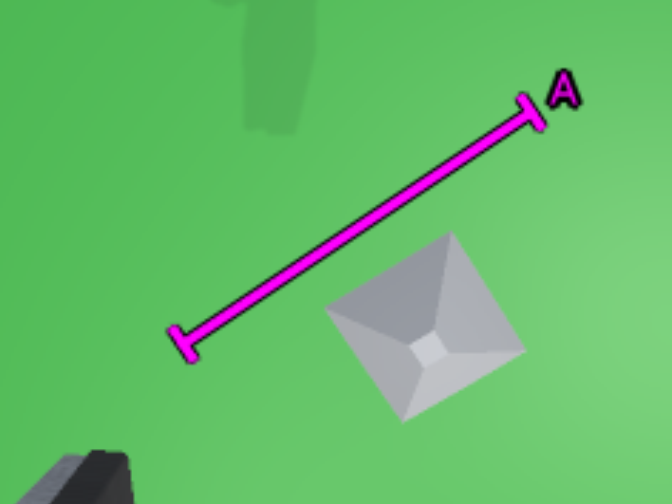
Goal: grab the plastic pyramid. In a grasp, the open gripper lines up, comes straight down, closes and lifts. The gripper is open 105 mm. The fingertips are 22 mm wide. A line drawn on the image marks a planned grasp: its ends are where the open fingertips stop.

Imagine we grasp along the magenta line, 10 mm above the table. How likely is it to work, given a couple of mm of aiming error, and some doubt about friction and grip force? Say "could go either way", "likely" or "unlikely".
unlikely
